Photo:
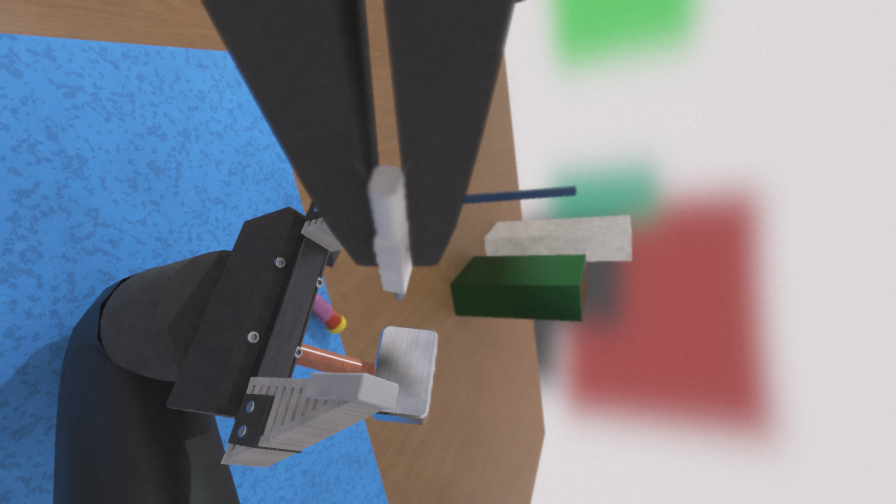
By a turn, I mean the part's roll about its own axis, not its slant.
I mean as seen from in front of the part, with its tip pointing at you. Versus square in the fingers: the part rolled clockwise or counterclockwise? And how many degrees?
10.6° counterclockwise
